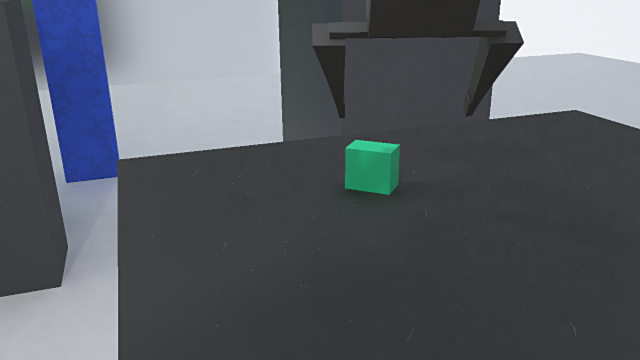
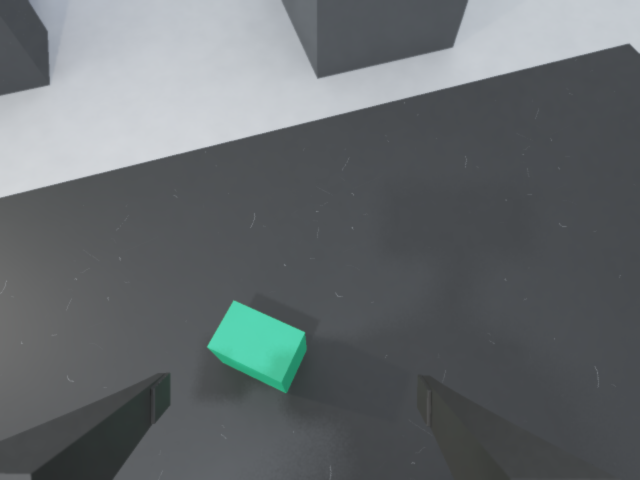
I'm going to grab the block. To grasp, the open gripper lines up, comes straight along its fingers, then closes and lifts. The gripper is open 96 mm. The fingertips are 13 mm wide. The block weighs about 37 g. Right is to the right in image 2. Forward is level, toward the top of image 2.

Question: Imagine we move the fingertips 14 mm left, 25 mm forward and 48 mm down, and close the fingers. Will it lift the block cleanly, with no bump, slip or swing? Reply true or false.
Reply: true

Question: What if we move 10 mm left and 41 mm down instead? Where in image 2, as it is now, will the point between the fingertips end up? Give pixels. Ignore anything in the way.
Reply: [276, 402]

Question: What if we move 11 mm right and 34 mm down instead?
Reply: [321, 400]
